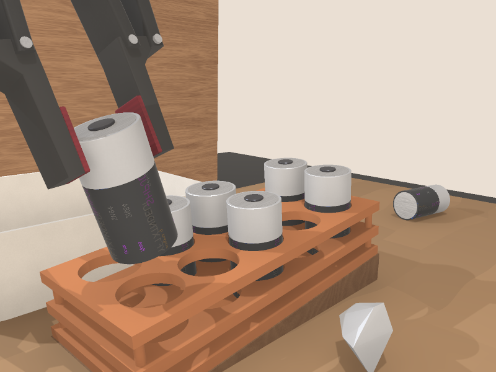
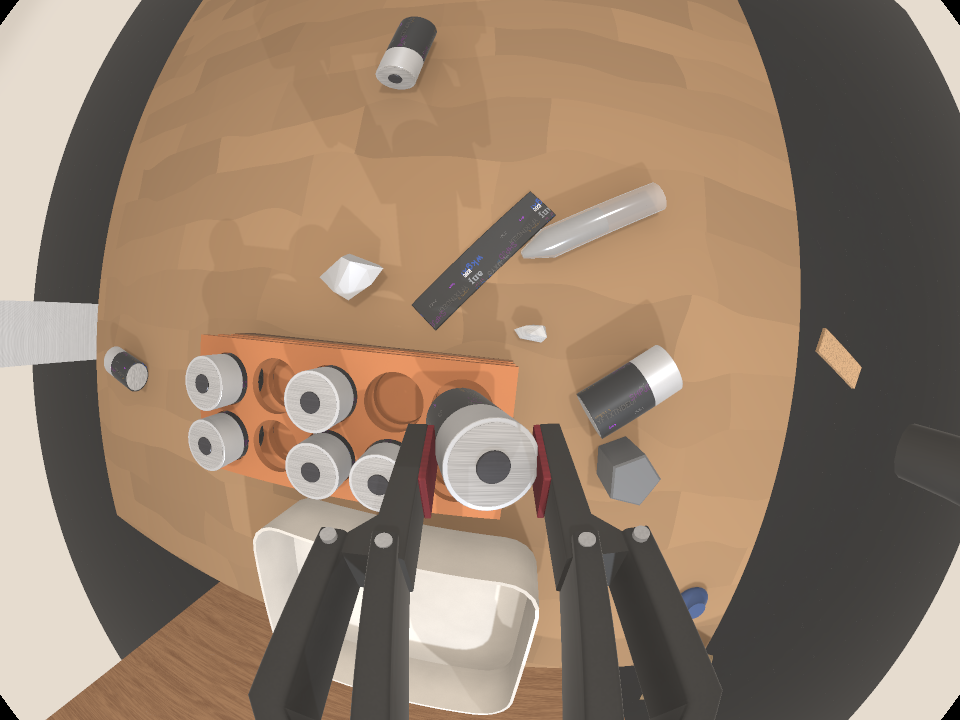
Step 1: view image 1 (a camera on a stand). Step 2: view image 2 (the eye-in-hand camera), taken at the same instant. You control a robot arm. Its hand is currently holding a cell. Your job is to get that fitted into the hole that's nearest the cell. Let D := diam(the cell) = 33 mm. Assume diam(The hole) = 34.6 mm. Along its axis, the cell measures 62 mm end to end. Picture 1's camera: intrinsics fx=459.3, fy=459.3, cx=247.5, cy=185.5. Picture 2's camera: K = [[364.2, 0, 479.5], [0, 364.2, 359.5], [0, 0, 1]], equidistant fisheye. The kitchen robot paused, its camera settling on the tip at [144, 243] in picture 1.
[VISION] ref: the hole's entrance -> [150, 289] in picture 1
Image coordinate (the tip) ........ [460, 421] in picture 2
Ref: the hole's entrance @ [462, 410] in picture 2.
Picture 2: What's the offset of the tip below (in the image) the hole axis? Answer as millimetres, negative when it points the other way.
0.1
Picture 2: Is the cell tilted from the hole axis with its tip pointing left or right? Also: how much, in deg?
13° left
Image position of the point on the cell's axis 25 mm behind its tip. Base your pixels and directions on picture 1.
[128, 199]
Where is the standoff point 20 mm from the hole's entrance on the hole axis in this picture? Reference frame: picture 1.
[146, 252]
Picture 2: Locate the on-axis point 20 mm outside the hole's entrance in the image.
[460, 418]
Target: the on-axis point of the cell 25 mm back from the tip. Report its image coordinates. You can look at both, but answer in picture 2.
[470, 435]
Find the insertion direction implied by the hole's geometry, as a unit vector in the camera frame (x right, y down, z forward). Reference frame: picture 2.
[0.00, -0.07, 1.00]
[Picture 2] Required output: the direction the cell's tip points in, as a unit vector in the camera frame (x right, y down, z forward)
[-0.23, -0.08, 0.97]
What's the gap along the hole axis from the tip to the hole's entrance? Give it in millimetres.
25.0 mm
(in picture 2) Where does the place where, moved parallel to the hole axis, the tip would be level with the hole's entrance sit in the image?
[462, 410]
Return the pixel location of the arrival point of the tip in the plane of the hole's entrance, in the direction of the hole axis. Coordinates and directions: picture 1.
[150, 289]
